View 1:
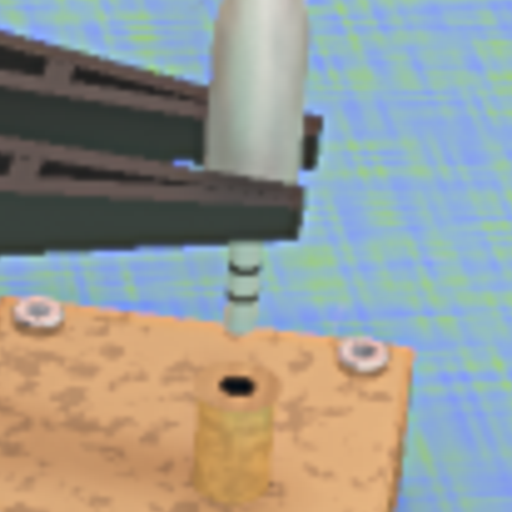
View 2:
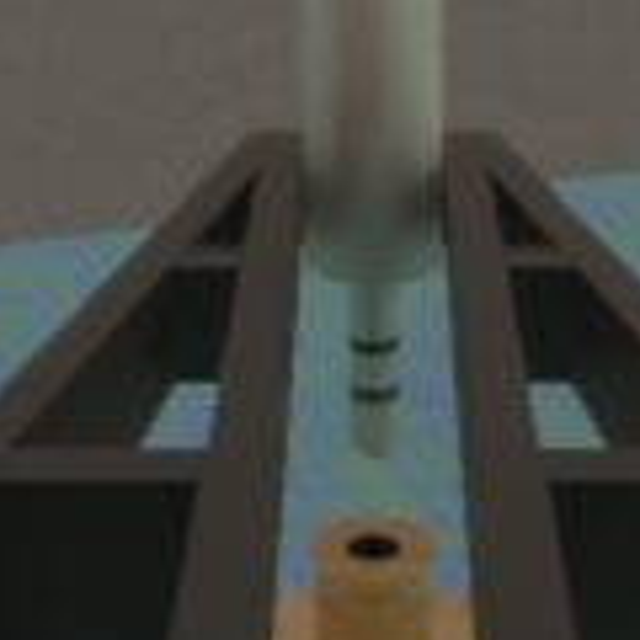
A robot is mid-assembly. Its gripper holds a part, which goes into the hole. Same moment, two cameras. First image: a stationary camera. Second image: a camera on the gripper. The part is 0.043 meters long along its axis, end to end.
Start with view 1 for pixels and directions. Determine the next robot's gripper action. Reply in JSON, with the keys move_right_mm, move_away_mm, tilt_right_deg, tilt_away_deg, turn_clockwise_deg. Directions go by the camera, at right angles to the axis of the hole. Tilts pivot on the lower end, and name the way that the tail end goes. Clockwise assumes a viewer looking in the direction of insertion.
{"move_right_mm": 0.2, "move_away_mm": 0.1, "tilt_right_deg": 0, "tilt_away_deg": 0, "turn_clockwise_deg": 0}
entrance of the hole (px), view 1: (237, 386)
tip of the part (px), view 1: (239, 328)
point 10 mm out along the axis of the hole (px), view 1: (243, 307)
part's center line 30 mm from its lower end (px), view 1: (258, 80)
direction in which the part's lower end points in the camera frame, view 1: [-0.06, 0.82, 0.58]
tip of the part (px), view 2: (375, 450)
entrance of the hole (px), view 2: (372, 548)
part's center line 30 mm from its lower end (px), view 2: (372, 36)
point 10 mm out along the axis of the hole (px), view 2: (372, 414)
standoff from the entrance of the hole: 7.4 mm
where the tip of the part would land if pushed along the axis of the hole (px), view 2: (375, 549)
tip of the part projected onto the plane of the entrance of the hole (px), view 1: (235, 387)
